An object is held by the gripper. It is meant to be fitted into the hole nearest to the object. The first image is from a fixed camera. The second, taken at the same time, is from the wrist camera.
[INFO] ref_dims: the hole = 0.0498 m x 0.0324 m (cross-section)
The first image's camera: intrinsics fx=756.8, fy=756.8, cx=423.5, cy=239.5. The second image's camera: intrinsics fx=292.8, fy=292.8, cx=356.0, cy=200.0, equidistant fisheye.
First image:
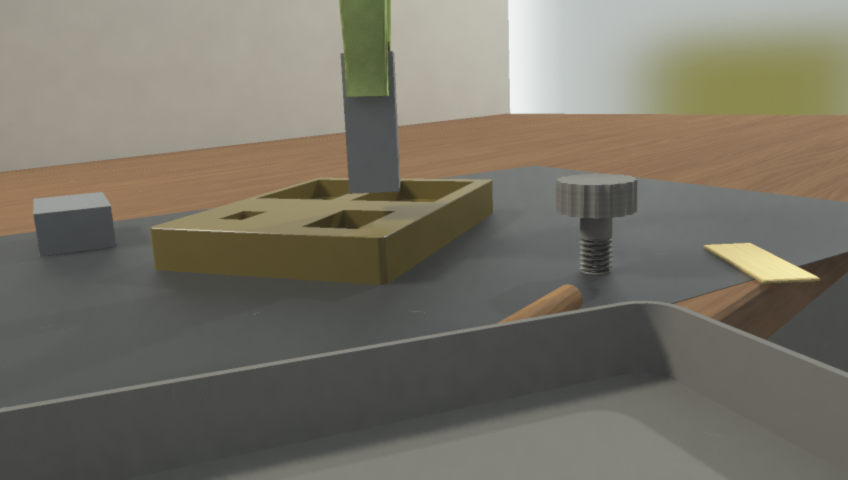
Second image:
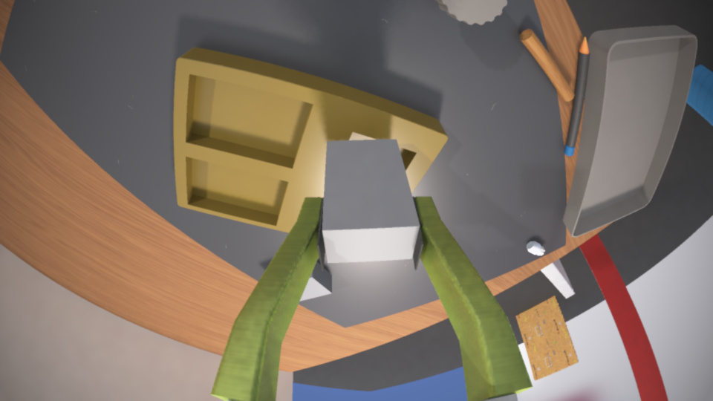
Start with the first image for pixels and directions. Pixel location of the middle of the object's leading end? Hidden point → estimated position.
x=376, y=186
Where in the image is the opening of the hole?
x=350, y=218
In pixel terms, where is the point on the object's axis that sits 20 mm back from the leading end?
x=374, y=150
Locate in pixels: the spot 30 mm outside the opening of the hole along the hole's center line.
x=346, y=163
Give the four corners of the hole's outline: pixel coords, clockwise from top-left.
x=300, y=227, x=344, y=209, x=395, y=211, x=357, y=229
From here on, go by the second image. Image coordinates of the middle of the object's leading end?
x=361, y=156
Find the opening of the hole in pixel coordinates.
x=376, y=160
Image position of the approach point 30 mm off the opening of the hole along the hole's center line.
x=381, y=187
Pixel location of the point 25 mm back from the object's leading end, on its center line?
x=364, y=181
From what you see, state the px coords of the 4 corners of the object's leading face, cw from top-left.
x=326, y=141, x=396, y=138, x=393, y=171, x=329, y=173
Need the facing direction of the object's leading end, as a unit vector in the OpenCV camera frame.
[-0.05, -0.70, 0.71]
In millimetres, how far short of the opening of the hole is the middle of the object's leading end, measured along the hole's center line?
15.2 mm
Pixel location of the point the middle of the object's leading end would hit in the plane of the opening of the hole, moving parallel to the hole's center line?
x=360, y=143
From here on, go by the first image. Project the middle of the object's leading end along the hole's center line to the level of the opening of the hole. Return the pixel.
x=377, y=213
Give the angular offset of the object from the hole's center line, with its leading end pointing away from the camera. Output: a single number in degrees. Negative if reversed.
0
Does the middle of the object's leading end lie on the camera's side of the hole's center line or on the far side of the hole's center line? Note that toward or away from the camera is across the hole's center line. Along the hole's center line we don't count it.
Far side
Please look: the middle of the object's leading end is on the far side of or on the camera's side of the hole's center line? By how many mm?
10.7 mm to the far side
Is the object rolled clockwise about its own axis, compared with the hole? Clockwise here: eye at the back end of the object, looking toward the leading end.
No
